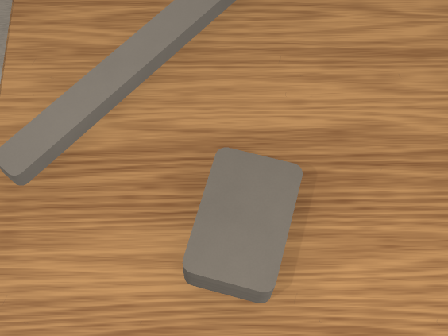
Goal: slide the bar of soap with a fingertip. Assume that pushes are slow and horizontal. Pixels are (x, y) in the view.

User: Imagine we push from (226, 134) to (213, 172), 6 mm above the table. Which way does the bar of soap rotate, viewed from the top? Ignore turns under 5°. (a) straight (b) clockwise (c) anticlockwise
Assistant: c
